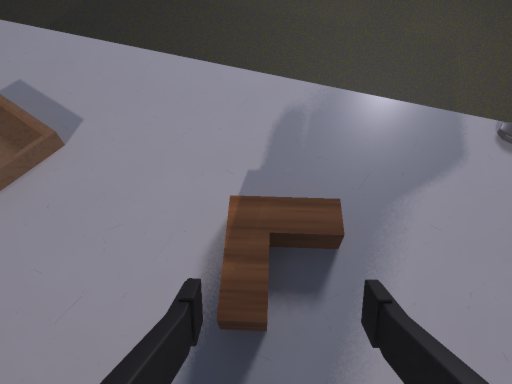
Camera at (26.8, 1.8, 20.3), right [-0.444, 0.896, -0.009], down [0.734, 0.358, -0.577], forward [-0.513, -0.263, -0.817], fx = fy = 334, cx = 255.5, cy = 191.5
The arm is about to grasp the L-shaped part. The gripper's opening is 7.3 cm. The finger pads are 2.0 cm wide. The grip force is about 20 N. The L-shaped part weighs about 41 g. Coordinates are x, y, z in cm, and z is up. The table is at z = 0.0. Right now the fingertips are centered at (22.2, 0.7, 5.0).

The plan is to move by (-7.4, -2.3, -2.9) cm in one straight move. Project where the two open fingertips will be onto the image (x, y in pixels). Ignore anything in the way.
(237, 197) and (348, 198)

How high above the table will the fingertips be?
2.1 cm

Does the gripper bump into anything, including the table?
Yes.
